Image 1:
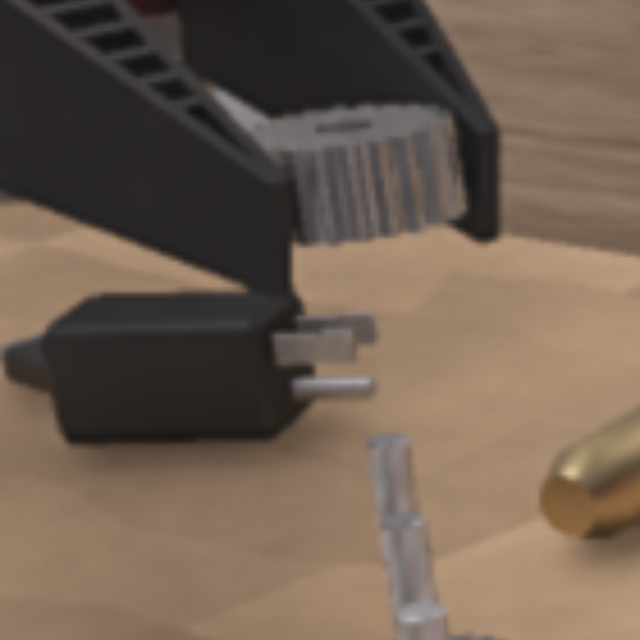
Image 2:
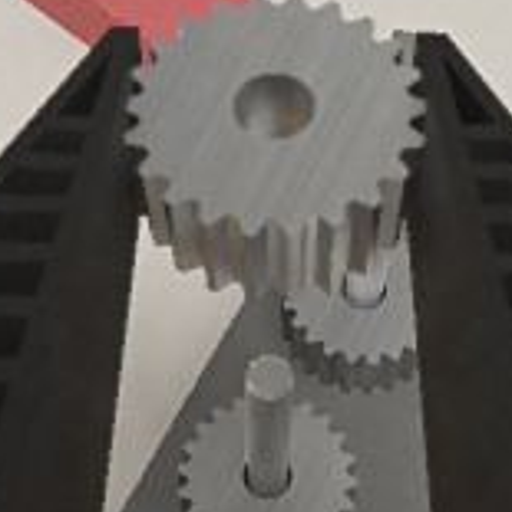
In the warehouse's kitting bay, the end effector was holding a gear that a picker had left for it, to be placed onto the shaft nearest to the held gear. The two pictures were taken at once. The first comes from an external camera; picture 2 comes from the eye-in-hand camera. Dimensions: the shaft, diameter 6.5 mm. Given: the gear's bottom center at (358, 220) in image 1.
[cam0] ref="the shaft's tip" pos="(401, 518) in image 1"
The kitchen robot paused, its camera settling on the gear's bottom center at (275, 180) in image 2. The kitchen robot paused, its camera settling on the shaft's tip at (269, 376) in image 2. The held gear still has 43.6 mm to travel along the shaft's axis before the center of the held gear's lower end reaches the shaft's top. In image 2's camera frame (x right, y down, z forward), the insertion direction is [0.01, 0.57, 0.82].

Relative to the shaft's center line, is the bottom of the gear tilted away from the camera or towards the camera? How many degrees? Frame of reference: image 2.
away, 2°
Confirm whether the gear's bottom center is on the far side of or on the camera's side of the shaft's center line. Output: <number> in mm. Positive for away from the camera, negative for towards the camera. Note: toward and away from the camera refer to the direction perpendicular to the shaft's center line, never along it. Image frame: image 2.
1.8
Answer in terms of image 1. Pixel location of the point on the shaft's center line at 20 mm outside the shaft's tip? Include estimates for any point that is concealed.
(379, 383)
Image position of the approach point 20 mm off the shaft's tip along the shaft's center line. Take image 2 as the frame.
(271, 304)
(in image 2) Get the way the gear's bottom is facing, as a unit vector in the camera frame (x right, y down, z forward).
[0.04, 0.54, 0.84]
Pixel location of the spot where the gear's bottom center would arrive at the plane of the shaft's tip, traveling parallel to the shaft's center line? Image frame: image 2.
(270, 363)
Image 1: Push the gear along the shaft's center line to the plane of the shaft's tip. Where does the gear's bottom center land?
(407, 521)
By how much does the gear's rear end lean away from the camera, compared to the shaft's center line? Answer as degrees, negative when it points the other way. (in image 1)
2
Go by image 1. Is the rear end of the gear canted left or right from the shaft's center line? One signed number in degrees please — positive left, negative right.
0
